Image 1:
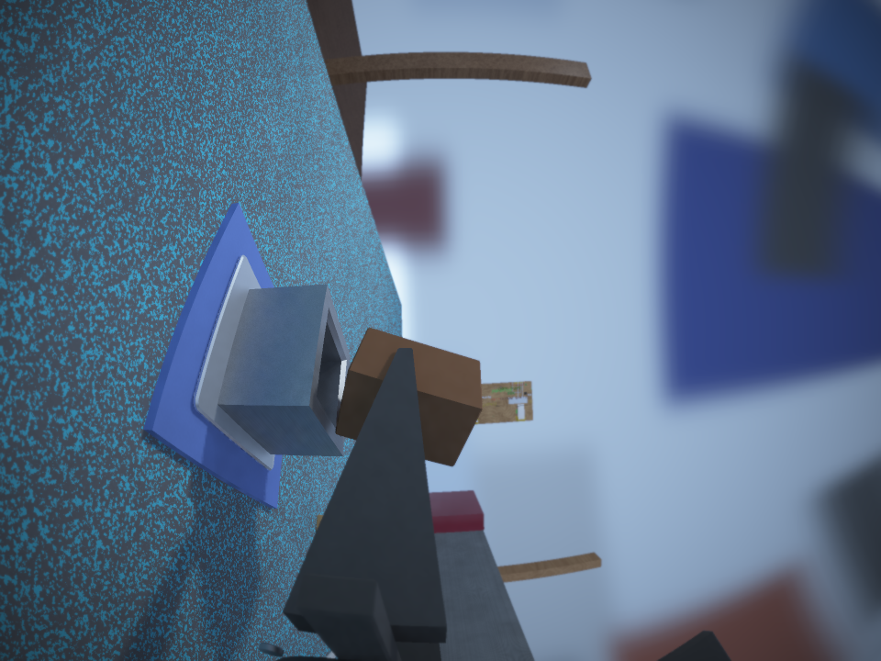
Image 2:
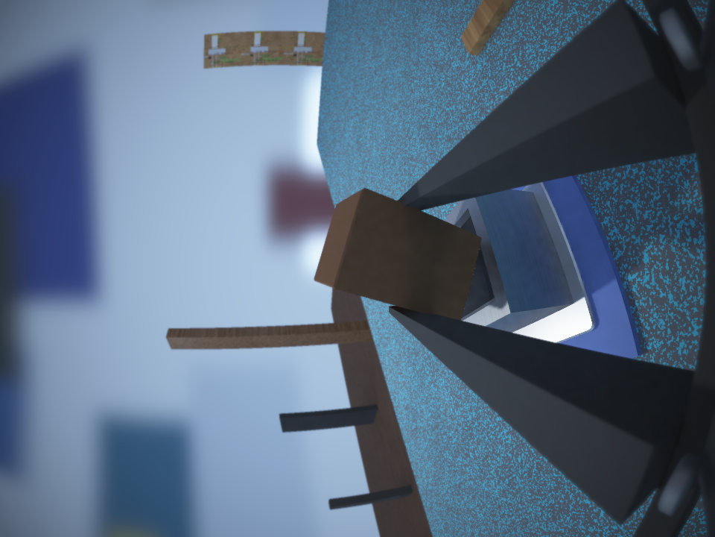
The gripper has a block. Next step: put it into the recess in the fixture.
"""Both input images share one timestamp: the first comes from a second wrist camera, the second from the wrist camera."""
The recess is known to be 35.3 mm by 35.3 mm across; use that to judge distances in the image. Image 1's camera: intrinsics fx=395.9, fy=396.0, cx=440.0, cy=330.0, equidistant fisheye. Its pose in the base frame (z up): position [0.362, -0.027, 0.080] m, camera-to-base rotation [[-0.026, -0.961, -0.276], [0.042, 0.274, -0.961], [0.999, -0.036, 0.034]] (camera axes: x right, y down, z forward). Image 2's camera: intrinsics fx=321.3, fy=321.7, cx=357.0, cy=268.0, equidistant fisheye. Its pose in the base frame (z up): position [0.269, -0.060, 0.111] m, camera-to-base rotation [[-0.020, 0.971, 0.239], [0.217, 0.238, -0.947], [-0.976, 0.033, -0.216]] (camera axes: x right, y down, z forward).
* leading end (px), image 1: (351, 379)
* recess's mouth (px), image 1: (334, 375)
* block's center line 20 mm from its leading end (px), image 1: (399, 393)
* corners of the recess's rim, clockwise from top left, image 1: (329, 314), (345, 361), (340, 431), (318, 394)
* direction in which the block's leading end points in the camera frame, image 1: [-0.95, -0.29, -0.09]
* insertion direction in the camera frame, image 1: [-1.00, 0.04, -0.03]
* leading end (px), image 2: (448, 277)
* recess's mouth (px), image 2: (458, 272)
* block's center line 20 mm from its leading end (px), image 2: (406, 263)
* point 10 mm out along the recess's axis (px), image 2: (438, 273)
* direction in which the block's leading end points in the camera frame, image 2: [0.91, 0.28, 0.32]
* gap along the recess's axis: 8.2 mm
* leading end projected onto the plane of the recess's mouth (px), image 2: (465, 276)
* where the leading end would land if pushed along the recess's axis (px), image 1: (331, 379)

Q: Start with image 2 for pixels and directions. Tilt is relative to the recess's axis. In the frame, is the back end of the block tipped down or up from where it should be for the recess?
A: up

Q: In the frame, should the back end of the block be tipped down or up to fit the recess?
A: down

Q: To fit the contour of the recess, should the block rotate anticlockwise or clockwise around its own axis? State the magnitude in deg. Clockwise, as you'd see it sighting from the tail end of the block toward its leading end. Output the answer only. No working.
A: 26 deg anticlockwise

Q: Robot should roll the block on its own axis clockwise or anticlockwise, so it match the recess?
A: anticlockwise

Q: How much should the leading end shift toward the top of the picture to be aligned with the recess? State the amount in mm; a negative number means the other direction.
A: 1.8

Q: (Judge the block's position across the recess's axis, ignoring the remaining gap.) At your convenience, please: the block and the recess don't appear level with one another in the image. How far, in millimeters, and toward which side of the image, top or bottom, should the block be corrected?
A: Toward the top, 1.8 mm

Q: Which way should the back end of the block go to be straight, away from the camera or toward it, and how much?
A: Away from the camera, 8 degrees.

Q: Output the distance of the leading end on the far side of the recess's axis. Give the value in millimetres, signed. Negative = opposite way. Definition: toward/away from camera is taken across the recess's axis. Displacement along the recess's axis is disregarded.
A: -5.1

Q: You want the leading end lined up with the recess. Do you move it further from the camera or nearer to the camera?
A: further
